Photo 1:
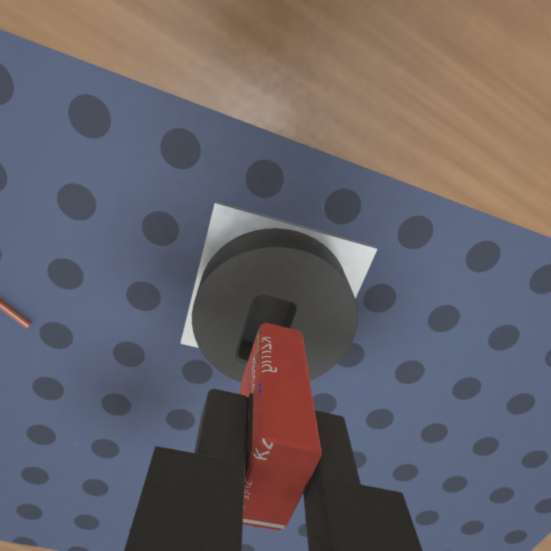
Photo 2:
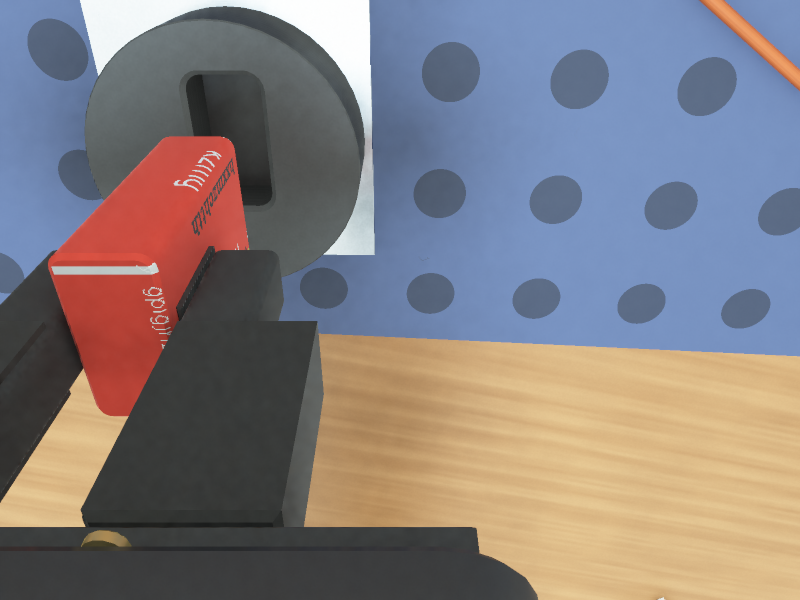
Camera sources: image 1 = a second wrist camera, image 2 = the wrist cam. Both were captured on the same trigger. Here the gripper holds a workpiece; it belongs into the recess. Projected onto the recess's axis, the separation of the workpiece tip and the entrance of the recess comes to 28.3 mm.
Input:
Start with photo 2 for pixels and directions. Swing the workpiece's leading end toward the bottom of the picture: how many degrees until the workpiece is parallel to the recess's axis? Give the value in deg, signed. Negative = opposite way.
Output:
1.2
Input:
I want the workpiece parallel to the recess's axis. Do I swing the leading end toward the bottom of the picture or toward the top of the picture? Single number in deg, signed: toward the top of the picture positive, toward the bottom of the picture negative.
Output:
-1.2
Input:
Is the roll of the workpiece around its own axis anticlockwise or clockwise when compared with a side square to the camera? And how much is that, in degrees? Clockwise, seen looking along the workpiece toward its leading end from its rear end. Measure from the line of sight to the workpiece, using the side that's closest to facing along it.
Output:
anticlockwise, 35.9 degrees
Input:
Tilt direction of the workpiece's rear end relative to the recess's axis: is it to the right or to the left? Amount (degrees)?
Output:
right, 0.4 degrees
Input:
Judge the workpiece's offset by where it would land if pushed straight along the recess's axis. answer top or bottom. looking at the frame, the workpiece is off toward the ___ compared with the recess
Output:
bottom
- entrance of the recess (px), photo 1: [266, 333]
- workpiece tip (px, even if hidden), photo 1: [270, 361]
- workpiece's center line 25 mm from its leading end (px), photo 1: [271, 404]
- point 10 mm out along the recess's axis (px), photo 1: [266, 346]
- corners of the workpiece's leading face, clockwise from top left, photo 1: [262, 322], [301, 332], [276, 396], [240, 388]
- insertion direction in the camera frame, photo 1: [-0.03, -0.44, 0.90]
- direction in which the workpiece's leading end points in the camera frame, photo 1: [-0.03, -0.42, 0.91]
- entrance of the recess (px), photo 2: [229, 145]
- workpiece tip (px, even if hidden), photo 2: [208, 204]
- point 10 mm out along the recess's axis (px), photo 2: [221, 157]
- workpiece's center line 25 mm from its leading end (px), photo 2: [179, 252]
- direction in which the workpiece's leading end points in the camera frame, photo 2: [0.00, -0.55, 0.84]
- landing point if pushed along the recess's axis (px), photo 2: [234, 165]
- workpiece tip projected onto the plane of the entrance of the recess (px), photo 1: [269, 323]
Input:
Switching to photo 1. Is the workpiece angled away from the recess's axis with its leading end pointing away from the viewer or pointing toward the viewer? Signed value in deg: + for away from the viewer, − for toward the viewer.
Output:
1.3
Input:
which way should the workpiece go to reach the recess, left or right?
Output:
left
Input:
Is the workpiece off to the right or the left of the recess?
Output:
It's off to the right.
